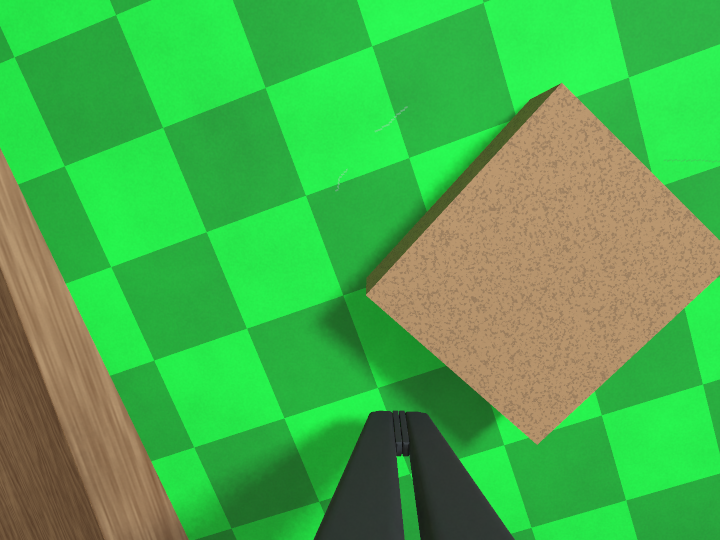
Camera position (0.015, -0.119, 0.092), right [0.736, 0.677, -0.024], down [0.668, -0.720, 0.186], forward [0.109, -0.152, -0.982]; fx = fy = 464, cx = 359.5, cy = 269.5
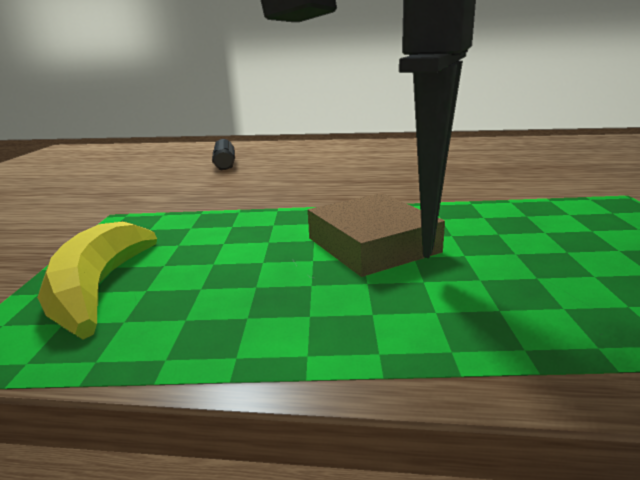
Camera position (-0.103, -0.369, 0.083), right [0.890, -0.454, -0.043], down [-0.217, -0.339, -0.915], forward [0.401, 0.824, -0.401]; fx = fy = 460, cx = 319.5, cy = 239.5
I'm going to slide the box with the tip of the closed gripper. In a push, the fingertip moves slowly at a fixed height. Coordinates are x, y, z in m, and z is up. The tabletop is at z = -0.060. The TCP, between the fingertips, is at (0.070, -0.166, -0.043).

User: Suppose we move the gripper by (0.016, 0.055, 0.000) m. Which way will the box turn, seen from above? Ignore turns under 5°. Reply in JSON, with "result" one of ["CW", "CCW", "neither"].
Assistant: {"result": "CCW"}

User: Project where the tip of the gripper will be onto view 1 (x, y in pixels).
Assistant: (564, 325)

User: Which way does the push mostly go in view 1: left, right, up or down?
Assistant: right

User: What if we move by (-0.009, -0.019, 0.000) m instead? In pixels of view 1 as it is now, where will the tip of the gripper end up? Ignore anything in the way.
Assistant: (336, 436)

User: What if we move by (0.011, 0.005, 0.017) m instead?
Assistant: (443, 460)

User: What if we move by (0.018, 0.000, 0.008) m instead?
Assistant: (443, 467)

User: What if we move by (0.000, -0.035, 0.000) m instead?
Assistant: (324, 488)
